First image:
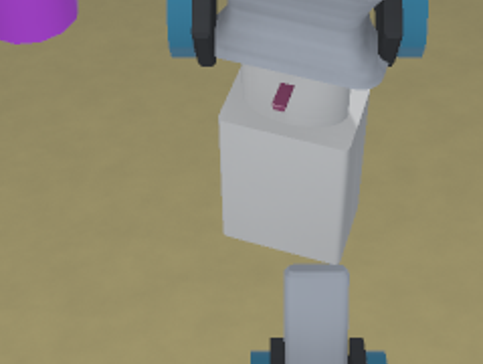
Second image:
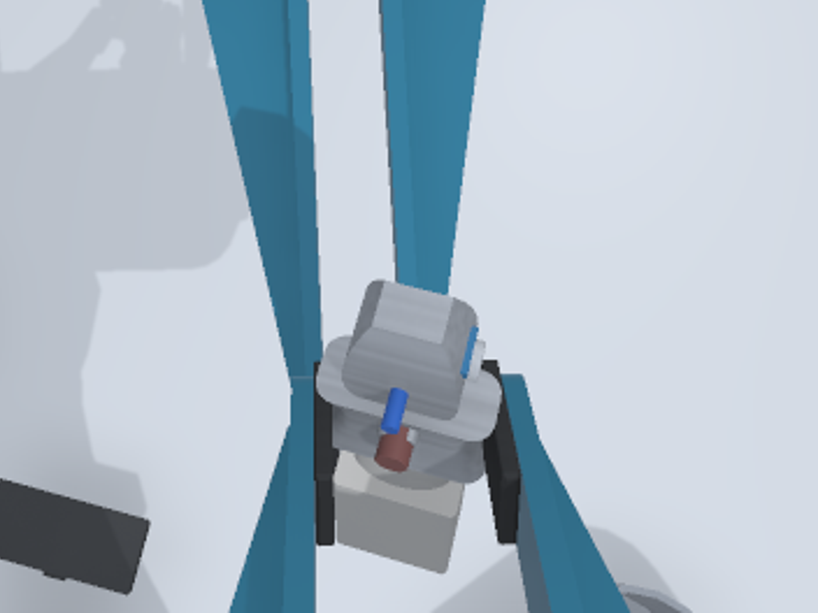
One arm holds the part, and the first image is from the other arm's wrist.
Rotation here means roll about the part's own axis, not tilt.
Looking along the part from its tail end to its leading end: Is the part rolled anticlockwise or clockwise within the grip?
Clockwise
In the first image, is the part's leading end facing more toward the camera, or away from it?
Away
